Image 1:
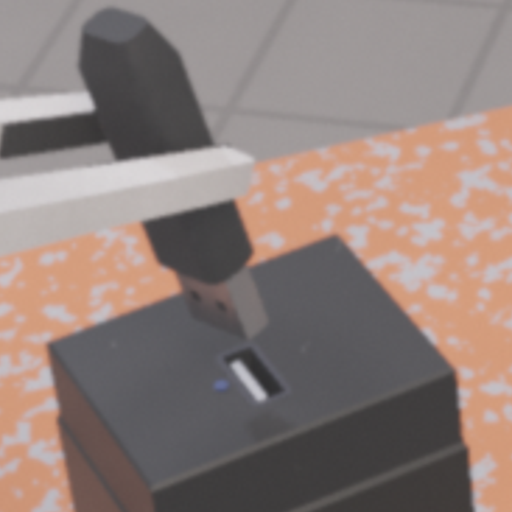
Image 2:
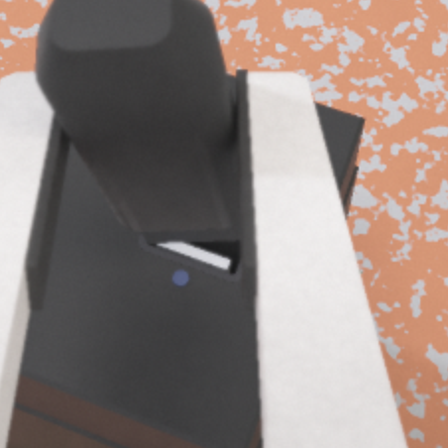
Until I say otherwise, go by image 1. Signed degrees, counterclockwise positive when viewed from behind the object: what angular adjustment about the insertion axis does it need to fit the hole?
-21

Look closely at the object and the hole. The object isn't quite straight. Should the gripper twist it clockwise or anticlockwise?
clockwise

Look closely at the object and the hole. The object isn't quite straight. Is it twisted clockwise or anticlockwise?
anticlockwise

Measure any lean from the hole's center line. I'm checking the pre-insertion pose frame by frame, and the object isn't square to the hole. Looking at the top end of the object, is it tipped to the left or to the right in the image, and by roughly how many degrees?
To the left, about 10°

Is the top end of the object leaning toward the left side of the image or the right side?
Left side

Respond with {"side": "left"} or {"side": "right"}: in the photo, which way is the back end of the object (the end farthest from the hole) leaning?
{"side": "left"}

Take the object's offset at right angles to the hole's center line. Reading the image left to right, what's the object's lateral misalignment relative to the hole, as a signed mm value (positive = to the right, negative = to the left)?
-2.1 mm

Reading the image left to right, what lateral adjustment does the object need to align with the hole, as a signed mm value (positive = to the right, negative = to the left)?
+2.1 mm

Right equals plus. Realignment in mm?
2.1 mm

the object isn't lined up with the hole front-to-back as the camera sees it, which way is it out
forward, toward the camera

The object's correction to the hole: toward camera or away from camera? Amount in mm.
Away from camera, 2.2 mm.

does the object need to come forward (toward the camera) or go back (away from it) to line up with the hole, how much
back, 2.2 mm
